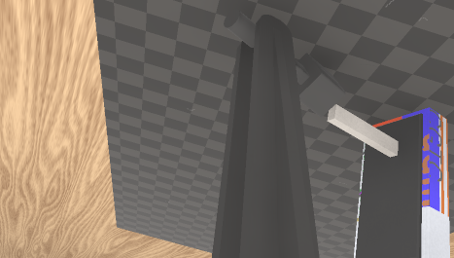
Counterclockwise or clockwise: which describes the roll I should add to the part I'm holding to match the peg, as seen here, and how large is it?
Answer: Clockwise, 38°.
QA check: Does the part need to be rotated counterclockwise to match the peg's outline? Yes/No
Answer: No
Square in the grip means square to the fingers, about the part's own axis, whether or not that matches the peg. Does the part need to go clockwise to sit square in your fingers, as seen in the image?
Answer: Yes
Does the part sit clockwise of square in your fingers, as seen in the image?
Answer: No
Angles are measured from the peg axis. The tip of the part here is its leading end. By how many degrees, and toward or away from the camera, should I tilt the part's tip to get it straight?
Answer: 7 degrees, toward the camera.
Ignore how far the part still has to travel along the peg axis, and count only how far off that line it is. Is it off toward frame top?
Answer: Yes
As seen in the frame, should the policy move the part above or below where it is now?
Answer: Below
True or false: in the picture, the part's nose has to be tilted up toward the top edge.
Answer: True
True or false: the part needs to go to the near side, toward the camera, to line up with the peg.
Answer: True
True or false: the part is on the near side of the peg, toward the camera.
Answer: False
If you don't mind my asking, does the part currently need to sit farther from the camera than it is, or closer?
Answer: closer
